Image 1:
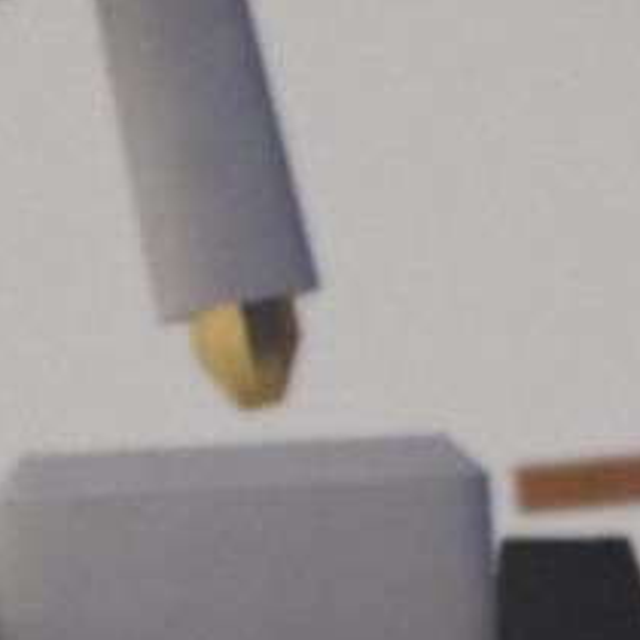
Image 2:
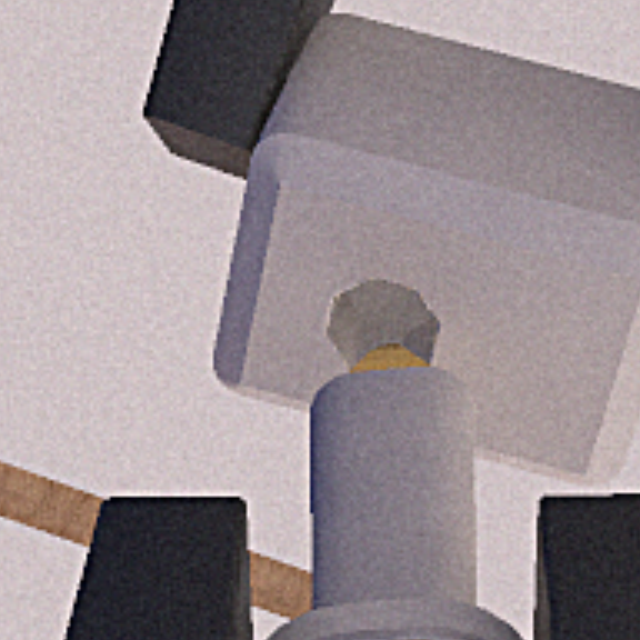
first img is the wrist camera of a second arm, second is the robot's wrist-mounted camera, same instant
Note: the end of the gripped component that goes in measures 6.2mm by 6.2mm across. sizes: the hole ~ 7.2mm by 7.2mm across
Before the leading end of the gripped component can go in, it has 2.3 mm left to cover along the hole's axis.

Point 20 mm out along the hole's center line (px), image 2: (327, 496)
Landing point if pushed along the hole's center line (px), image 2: (397, 342)
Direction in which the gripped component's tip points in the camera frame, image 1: [0.22, 0.98, -0.01]
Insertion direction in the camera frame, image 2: [0.17, -0.54, 0.82]
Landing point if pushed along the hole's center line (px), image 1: (264, 445)
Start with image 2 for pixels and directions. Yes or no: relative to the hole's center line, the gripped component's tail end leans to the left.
No
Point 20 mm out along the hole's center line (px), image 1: (267, 118)
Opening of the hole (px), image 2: (381, 330)
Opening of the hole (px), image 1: (285, 444)
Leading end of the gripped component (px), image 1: (262, 407)
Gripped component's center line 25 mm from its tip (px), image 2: (393, 597)
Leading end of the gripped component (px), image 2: (392, 359)
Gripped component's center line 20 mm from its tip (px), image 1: (191, 90)
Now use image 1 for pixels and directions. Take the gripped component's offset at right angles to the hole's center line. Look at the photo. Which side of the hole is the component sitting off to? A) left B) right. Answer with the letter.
A
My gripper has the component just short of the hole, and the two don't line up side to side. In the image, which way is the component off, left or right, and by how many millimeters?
Left, 1.3 mm
